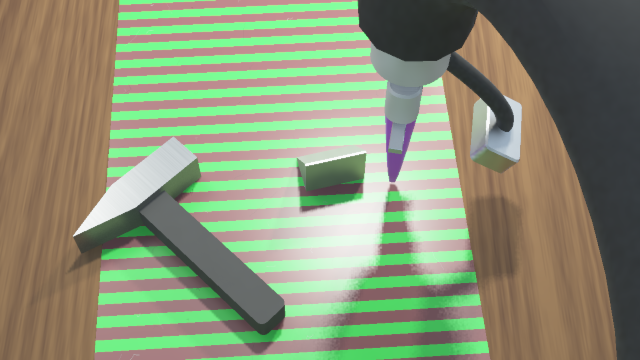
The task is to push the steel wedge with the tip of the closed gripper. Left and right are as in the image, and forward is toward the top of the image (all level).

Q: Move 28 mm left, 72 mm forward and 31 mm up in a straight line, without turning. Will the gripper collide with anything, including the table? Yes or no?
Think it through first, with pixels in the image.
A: Path of the gripper's tip: (392, 178) to (360, 90)
Height above the table: 10 mm to 40 mm
Nothing is in the way.
Answer: No
